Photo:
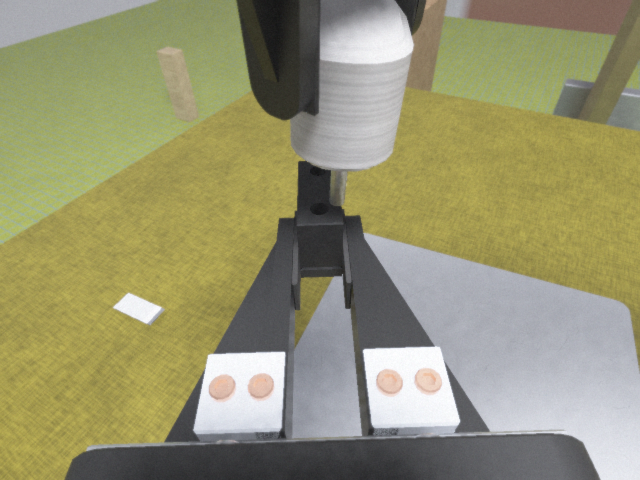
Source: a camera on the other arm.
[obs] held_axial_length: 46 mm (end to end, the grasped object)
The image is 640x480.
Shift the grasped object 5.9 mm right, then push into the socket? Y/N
No. That move goes the wrong way. Tilt the grasped object's tail end 3 degrees left, pivoting on its tip. Twist it 6 degrees counterclockwise, as seen from its tail end. Move the grasped object 5.9 mm left. Then slide it straight in.
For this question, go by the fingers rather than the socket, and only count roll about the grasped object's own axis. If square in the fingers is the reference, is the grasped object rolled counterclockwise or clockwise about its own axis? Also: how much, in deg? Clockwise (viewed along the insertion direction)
counterclockwise, 31 degrees
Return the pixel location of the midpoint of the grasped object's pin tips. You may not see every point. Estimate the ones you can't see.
(338, 182)
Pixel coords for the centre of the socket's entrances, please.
(318, 188)
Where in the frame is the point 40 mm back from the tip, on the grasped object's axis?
(350, 41)
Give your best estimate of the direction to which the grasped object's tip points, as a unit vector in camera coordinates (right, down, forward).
[-0.04, 0.69, 0.72]
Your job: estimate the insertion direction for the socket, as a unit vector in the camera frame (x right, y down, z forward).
[0.02, 0.71, 0.70]
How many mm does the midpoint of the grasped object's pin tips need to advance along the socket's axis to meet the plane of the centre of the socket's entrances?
2.2 mm
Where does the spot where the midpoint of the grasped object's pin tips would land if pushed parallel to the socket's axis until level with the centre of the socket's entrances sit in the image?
(338, 188)
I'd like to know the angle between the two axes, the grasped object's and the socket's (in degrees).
4 degrees
